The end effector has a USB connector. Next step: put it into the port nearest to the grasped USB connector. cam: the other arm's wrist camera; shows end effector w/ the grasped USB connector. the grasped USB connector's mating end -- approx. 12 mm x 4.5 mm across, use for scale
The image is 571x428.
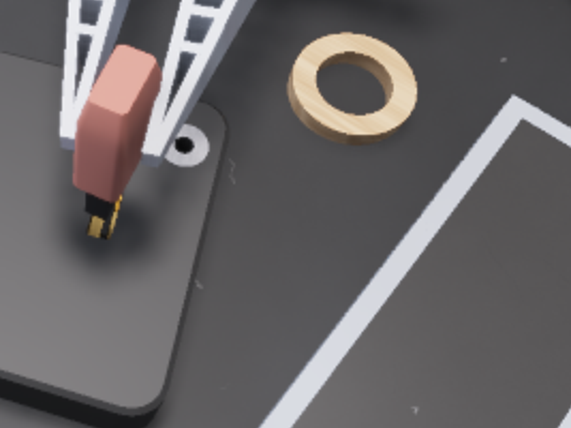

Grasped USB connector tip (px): x=108, y=191
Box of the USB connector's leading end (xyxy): [84, 162, 132, 221]
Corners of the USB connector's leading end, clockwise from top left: x=111, y=162, x=132, y=171, x=105, y=221, x=84, y=212
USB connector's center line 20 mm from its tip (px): x=115, y=138
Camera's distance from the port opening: 20.5 cm
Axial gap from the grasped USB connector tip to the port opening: 0.0122 m
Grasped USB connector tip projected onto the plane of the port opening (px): x=102, y=218
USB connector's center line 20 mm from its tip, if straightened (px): x=119, y=139
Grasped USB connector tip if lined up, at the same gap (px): x=111, y=182
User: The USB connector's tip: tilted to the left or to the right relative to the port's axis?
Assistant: Right
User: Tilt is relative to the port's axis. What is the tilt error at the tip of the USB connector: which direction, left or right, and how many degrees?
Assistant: Right, 2°
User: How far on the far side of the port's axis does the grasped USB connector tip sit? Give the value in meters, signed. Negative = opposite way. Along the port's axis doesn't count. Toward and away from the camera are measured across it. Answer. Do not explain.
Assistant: -0.0019
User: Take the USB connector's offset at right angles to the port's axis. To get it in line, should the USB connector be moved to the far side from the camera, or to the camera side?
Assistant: To the far side from the camera, 1.9 mm.
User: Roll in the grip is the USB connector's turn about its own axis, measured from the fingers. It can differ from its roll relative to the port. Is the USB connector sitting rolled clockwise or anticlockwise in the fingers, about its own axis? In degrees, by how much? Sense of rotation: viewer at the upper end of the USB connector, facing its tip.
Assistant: 11° clockwise
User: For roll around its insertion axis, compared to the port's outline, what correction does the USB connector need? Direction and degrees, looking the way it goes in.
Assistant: Counterclockwise 11°
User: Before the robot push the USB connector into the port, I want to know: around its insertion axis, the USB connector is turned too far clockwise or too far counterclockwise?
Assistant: Too far clockwise
